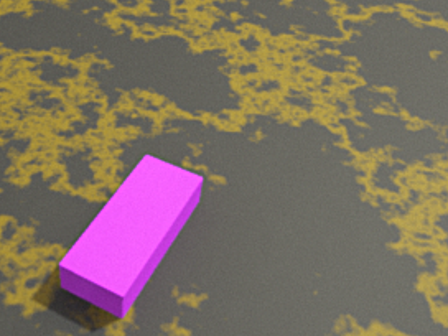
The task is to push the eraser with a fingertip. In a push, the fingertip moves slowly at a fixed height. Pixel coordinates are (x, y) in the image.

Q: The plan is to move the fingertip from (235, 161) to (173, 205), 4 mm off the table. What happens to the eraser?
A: It slides along with almost no turn.
